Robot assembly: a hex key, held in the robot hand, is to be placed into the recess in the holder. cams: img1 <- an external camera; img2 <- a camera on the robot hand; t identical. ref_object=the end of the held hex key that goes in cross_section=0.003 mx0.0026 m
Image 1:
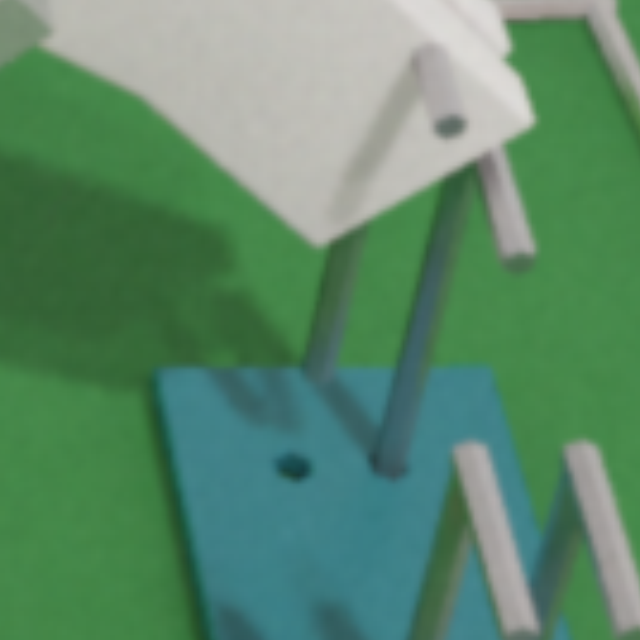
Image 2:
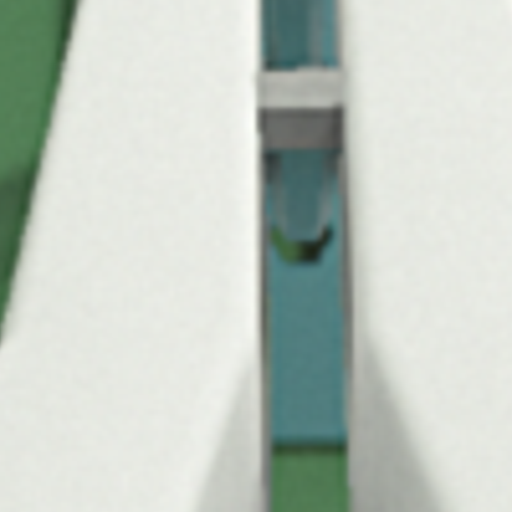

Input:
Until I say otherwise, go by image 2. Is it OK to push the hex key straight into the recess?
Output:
Yes. It's lined up and straight, so slide it straight in.
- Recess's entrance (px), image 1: (293, 465)
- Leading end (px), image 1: (316, 374)
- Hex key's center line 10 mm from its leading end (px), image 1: (334, 297)
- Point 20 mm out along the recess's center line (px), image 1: (328, 314)
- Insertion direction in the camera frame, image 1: [-0.05, 0.78, 0.62]
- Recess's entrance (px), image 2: (299, 234)
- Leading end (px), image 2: (301, 215)
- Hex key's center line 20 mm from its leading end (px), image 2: (301, 181)
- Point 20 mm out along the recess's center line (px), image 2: (298, 207)
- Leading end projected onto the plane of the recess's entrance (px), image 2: (302, 231)
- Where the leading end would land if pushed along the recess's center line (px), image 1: (295, 466)

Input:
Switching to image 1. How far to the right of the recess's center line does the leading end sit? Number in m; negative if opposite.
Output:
0.0002
